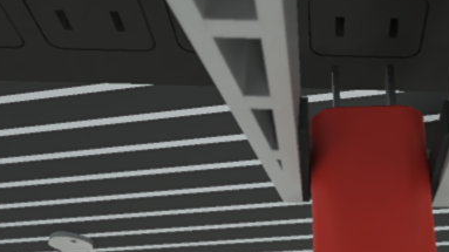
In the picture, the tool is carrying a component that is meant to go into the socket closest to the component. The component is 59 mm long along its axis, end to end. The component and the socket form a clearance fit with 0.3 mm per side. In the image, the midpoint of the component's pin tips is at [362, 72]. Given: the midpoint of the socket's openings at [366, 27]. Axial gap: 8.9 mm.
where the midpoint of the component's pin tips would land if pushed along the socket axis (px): [362, 41]
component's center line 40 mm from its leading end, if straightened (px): [358, 228]
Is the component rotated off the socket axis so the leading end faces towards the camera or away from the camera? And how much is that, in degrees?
away, 3°
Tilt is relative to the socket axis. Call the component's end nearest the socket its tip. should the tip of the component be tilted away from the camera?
no
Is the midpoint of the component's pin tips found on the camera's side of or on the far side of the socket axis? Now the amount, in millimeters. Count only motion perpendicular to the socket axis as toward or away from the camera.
far side, 4.8 mm
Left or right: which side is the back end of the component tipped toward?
Right
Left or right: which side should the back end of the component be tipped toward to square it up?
Left
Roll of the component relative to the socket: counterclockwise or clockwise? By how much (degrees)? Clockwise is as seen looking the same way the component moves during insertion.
0°
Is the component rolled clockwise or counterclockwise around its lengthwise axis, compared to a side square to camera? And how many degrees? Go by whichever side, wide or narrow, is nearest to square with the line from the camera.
clockwise, 5°
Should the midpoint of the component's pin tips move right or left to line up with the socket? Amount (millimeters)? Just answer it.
right, 0.9 mm
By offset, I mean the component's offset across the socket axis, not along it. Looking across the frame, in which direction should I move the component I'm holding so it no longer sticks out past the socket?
To the right.
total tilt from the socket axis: 5°
